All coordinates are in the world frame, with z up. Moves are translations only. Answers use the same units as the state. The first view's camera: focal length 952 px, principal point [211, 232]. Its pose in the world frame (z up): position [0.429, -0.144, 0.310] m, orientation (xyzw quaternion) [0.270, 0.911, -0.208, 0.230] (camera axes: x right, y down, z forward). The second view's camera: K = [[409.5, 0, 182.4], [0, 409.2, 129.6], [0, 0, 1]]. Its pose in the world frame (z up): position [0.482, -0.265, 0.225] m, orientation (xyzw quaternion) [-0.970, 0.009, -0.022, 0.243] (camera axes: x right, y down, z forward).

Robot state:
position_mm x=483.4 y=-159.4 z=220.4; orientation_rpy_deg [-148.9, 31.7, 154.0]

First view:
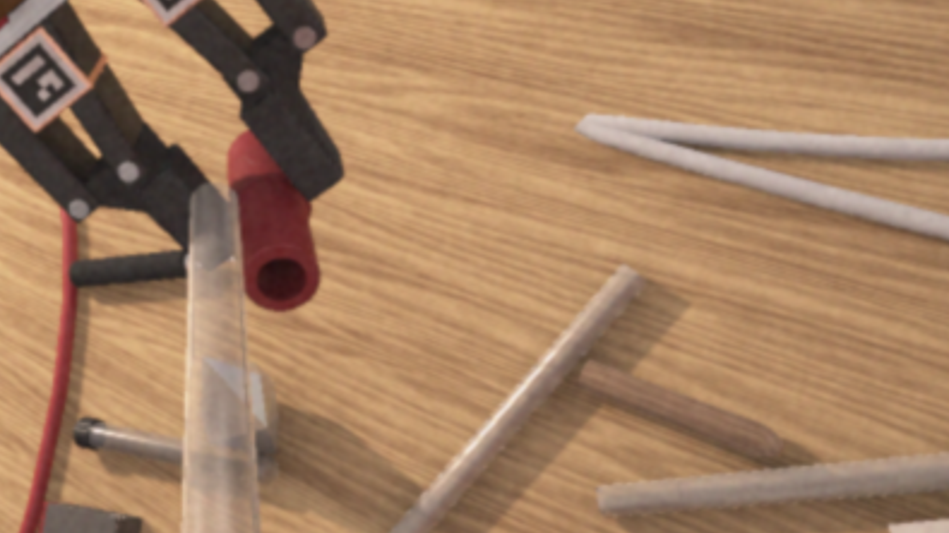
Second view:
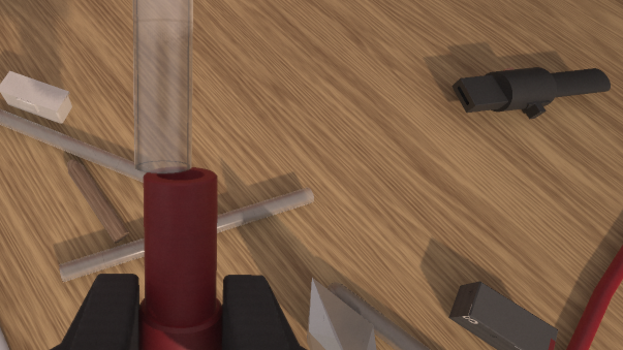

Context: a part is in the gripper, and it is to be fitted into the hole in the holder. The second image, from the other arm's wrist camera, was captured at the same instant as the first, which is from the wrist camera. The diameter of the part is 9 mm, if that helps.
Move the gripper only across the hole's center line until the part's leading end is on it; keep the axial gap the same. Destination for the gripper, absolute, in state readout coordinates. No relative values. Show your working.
Now at x=483.4 y=-159.4 z=220.4
Move by x=3.8 y=14.8 z=-20.7
x: 483.4 + 3.8 = 487.2
y: -159.4 + 14.8 = -144.6
z: 220.4 - 20.7 = 199.7
=> x=487.2 y=-144.6 z=199.7
